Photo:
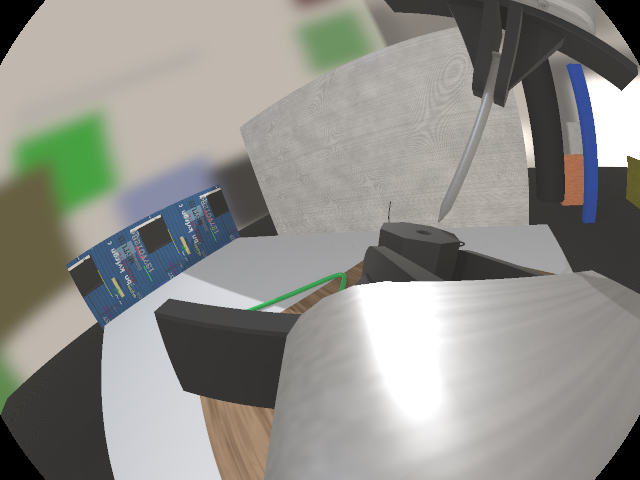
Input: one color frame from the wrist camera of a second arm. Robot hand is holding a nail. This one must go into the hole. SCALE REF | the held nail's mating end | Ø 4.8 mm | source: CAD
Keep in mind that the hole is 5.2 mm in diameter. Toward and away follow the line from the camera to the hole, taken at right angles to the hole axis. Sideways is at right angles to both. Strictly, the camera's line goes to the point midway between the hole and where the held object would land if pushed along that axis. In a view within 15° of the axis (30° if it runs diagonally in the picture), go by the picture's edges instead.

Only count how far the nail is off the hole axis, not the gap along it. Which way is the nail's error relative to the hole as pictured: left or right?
Right
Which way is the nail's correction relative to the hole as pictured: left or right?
Left
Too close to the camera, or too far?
Too far.
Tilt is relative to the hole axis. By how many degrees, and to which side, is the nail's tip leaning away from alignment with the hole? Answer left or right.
18 degrees, left
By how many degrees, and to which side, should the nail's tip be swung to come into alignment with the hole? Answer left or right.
18 degrees, right
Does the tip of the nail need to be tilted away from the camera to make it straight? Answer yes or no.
no
